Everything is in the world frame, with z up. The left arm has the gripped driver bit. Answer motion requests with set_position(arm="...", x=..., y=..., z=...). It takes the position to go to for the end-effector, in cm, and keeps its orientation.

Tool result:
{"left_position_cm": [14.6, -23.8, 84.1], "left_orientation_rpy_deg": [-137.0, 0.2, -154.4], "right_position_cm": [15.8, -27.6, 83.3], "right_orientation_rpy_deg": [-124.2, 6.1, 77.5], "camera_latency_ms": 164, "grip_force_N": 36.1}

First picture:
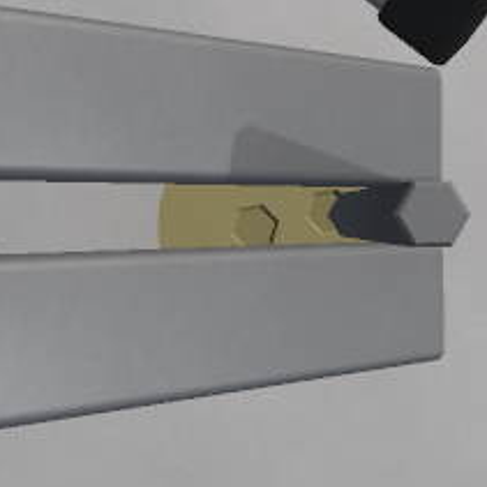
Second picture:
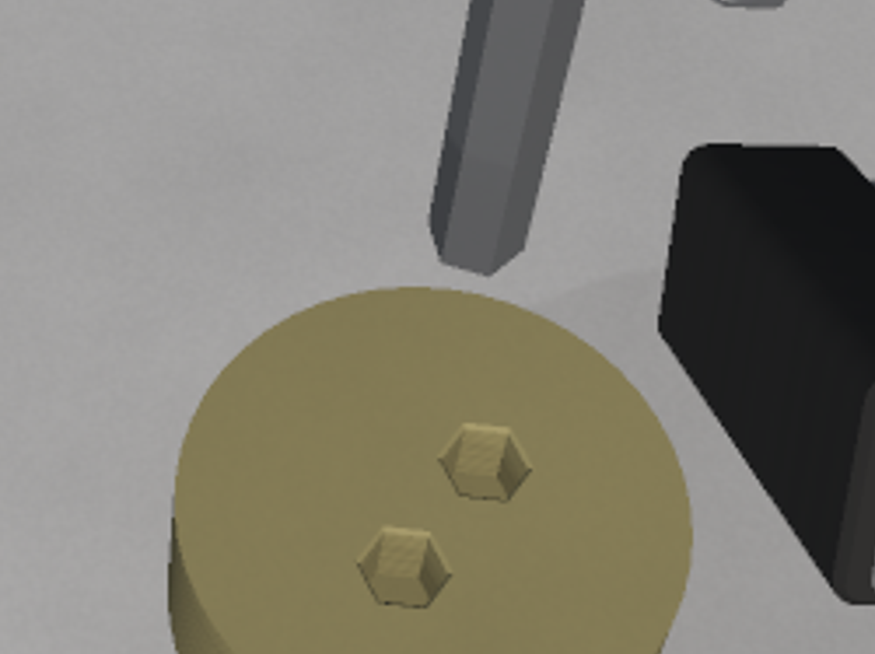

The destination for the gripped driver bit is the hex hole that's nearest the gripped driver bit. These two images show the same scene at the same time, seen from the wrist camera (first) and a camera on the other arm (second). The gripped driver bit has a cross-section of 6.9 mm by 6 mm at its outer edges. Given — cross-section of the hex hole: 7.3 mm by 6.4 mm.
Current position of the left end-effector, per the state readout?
[14.6, -23.8, 84.1]

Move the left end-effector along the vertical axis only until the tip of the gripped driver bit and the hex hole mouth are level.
set_position(arm="left", x=14.6, y=-23.8, z=79.1)

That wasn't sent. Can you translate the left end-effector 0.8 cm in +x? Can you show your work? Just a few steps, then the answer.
Now at [14.6, -23.8, 84.1]
Move by [0.8, 0.0, 0.0]
x: 14.6 + 0.8 = 15.4
y: -23.8 + 0.0 = -23.8
z: 84.1 + 0.0 = 84.1
Answer: set_position(arm="left", x=15.4, y=-23.8, z=84.1)

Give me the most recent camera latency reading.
164 ms
